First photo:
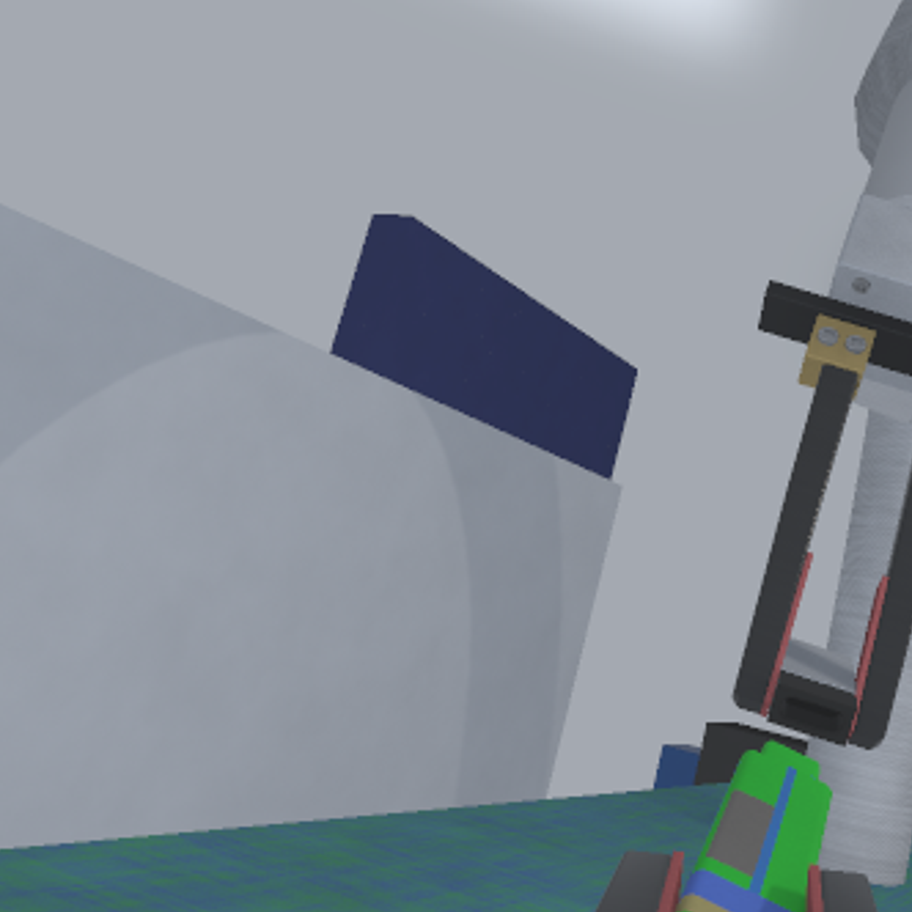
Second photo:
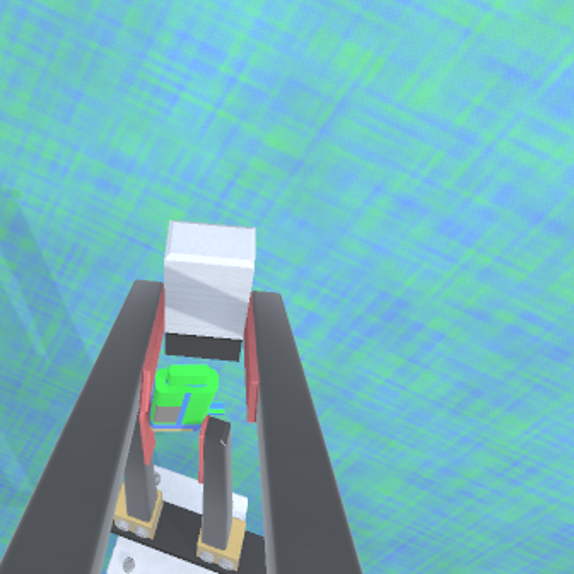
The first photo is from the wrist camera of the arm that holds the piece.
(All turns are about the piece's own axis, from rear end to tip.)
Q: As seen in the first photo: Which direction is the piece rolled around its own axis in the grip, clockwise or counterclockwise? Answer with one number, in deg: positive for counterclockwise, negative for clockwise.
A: -17.5
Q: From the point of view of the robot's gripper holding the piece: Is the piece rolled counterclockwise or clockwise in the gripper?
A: Clockwise
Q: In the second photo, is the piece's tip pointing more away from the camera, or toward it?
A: Toward
